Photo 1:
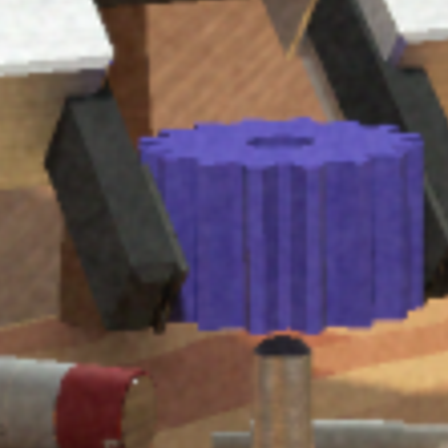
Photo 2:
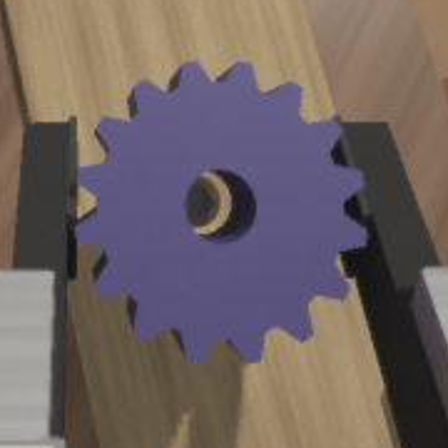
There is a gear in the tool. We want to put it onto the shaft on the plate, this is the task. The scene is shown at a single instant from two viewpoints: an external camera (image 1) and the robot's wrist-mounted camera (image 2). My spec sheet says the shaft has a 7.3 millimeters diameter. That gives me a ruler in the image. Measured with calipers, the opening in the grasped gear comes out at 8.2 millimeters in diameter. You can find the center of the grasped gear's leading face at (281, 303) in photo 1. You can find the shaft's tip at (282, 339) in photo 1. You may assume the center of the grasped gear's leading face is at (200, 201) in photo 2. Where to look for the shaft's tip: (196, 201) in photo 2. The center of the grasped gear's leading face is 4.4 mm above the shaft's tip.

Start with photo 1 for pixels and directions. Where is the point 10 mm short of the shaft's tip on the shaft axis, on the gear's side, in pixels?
(281, 258)
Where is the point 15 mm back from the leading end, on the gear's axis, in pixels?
(280, 180)
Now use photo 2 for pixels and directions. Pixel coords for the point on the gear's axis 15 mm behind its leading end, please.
(215, 205)
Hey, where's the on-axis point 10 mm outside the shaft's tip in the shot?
(204, 203)
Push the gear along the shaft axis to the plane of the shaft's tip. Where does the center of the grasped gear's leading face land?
(196, 201)
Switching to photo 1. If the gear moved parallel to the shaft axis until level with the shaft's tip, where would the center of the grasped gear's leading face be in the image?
(282, 339)
